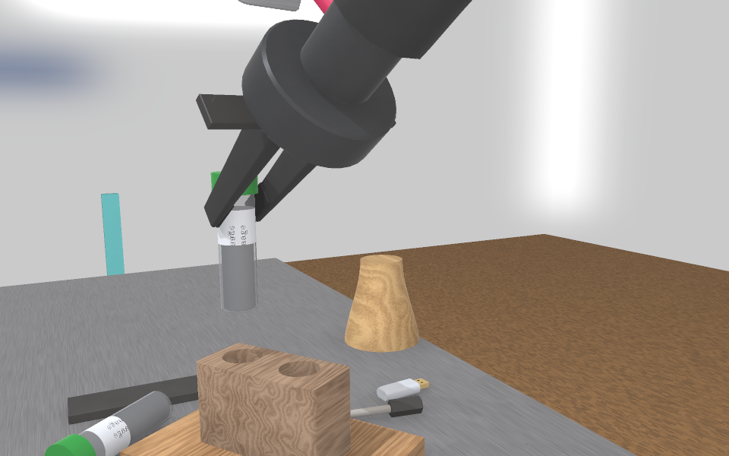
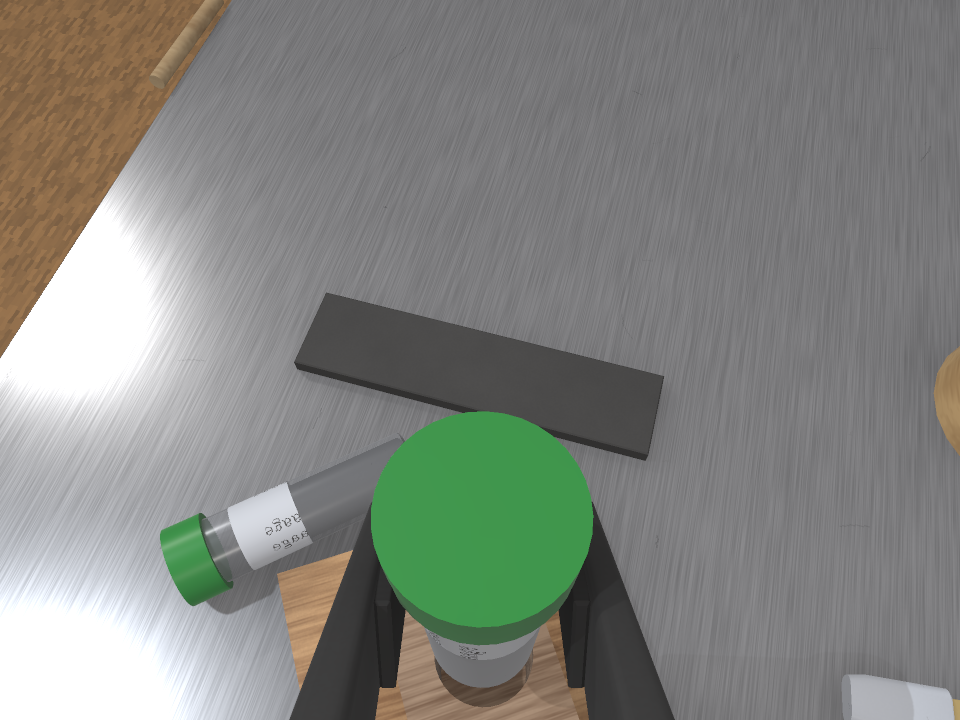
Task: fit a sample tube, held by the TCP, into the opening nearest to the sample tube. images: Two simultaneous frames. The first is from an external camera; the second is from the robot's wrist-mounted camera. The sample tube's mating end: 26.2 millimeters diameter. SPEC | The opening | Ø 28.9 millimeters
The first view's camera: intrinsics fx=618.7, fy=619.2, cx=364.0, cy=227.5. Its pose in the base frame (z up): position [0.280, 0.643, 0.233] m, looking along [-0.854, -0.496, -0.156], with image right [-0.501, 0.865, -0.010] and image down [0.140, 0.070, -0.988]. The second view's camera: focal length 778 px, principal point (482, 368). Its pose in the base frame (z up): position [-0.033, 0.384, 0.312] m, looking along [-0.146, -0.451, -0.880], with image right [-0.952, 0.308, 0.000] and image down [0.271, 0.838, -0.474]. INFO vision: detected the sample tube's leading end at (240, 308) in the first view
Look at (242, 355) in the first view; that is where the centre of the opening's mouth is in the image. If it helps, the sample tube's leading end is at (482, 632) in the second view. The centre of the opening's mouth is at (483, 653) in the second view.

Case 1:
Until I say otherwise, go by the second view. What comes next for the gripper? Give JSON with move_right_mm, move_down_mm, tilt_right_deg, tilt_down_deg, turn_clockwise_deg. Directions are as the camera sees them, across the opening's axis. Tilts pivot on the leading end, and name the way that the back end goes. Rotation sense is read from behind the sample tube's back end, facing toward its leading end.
{"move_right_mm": 0.5, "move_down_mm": 0.0, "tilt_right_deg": 0, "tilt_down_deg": 0, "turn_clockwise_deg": 0}
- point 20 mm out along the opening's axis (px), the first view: (241, 329)
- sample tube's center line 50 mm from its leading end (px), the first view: (237, 239)
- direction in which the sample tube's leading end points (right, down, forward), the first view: [0.01, 0.99, 0.16]
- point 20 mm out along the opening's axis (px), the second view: (483, 642)
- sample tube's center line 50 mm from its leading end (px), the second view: (482, 587)
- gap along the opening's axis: 35.4 mm
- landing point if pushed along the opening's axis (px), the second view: (482, 653)
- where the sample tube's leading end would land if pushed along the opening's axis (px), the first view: (242, 356)
